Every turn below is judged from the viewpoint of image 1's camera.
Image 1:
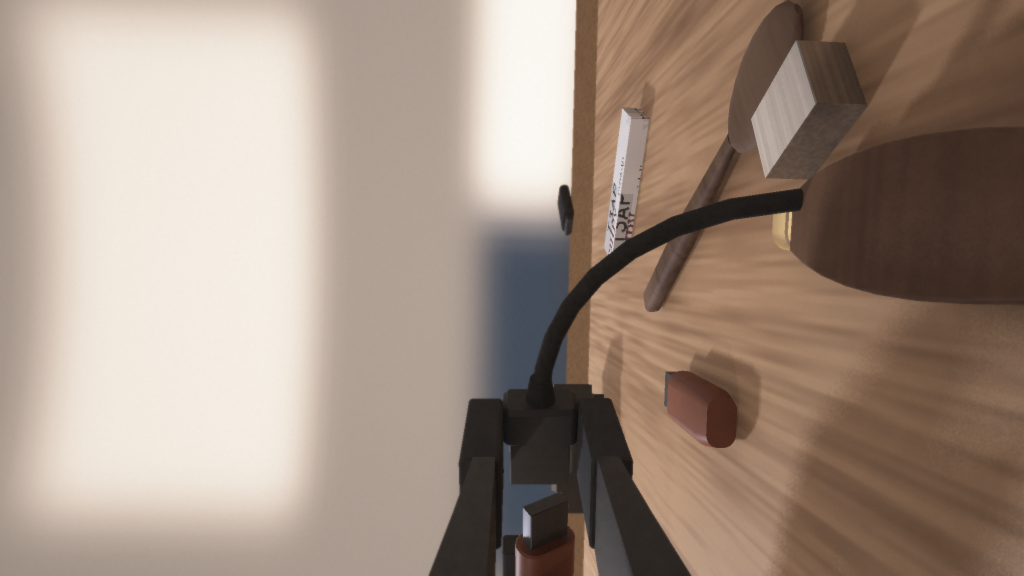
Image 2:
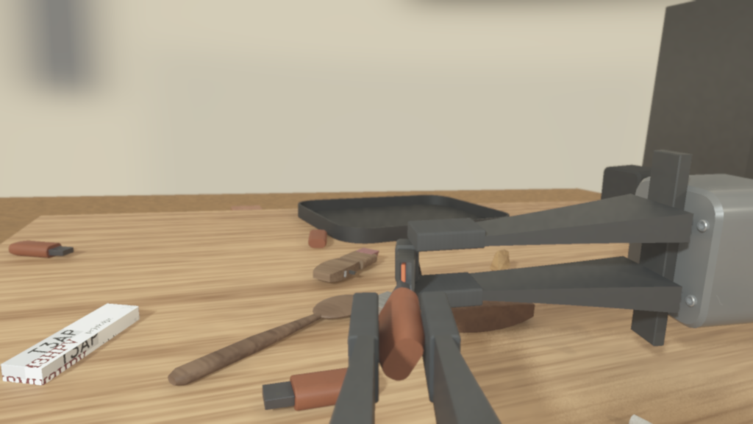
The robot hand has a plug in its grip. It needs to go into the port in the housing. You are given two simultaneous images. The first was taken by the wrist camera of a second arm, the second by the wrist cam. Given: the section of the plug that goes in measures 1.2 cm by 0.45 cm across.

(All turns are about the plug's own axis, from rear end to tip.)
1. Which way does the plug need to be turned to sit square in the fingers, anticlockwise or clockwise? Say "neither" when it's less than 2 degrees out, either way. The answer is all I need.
clockwise
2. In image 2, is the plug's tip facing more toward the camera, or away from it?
away
